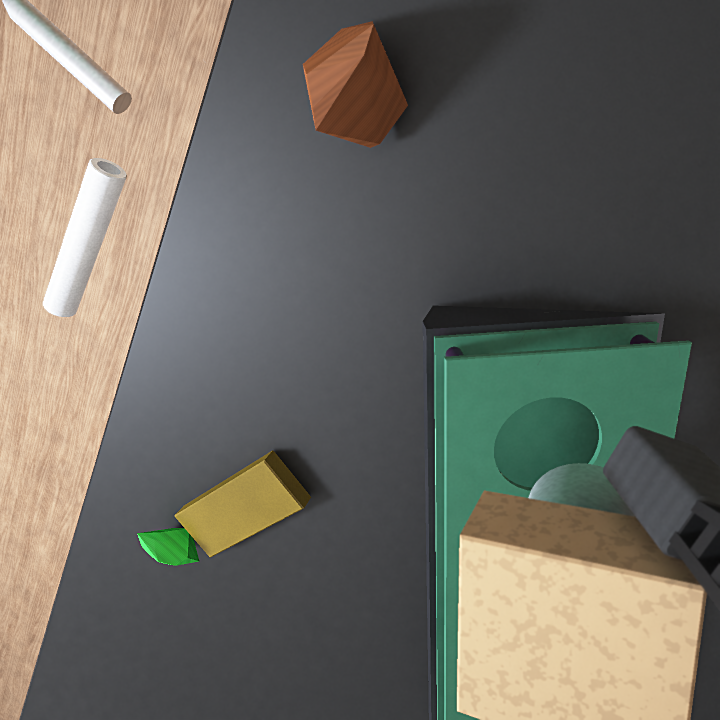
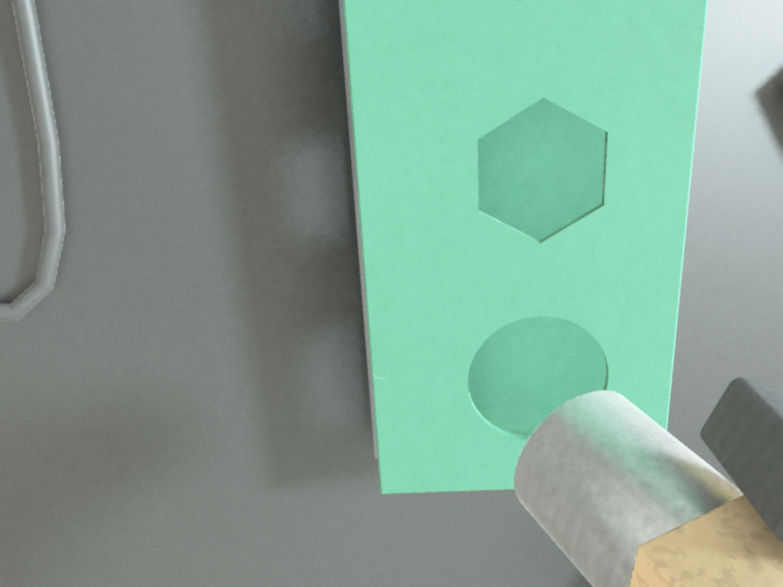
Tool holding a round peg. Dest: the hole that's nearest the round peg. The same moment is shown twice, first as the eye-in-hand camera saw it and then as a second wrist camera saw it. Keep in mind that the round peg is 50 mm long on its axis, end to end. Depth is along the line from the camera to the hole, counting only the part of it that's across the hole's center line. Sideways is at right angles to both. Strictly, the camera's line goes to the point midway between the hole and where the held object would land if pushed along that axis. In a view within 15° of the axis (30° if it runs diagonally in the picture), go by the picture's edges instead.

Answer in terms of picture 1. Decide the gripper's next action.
Tilt the round peg's rear end 17° to the right and 23° further from the camera, pivoting on its leading end. Then slide it straight in.
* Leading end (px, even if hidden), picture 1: [586, 514]
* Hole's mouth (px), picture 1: [547, 446]
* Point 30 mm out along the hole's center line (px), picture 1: [592, 513]
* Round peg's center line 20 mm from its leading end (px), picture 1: [579, 558]
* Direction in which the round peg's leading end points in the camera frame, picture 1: [0.43, -0.21, 0.88]
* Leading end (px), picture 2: [570, 448]
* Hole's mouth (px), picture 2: [537, 380]
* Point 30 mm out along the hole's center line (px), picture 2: [567, 459]
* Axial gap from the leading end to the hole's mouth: 28.5 mm
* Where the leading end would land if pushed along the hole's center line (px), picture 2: [541, 374]
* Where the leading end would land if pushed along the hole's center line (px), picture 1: [544, 450]
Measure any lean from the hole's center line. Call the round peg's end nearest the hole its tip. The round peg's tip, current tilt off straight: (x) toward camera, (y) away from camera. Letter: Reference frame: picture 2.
x
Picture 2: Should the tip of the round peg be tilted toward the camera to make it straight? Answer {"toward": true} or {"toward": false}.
{"toward": false}
